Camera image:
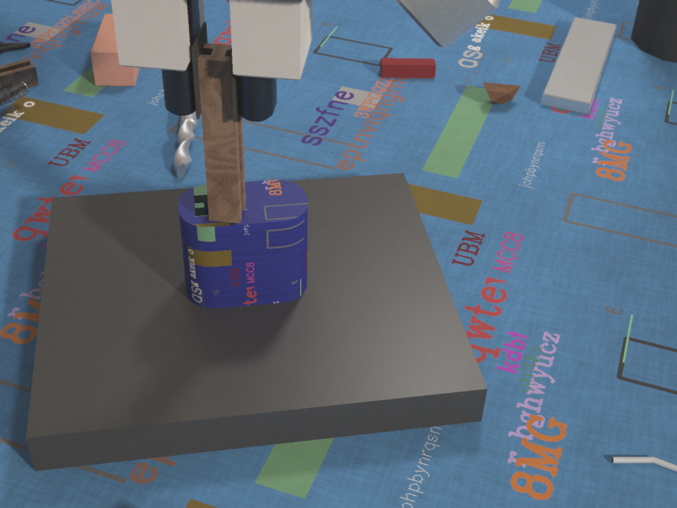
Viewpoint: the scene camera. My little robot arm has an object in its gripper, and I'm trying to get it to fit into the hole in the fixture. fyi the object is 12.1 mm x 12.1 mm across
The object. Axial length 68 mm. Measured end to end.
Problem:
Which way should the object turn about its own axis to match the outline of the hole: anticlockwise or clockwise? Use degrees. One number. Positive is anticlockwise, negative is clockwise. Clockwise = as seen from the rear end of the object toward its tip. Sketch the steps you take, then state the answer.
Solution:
Across its tip, its midline runs from (212, 211) to (243, 214)
Matched to the hole, that would run from (212, 213) to (243, 211)
So it's rolled about 16° clockwise
Final answer: +16
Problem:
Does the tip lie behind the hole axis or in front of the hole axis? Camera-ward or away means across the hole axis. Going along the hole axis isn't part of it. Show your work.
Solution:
Tip at (227, 212), hole at (212, 204)
Gap along the axis ≈ 2.0 mm
Pushed straight in, it lands at (227, 216)
Its miss has a component of 13.3 px toward the viewer
Scale that way ≈ 1.51 px/mm
Offset = 13.3 / 1.51 = 8.8 mm
Final answer: In front
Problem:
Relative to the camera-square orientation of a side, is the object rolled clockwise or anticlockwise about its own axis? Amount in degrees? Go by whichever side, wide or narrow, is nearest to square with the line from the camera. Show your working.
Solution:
Across its tip, its midline runs from (212, 211) to (243, 214)
Square to the camera, that would run from (212, 213) to (243, 211)
So it's rolled about 13° clockwise
Final answer: 13° clockwise
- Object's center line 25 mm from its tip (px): (224, 158)
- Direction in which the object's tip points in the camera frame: [-0.03, 0.77, 0.63]
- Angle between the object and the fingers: 0°
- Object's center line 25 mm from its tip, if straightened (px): (224, 158)
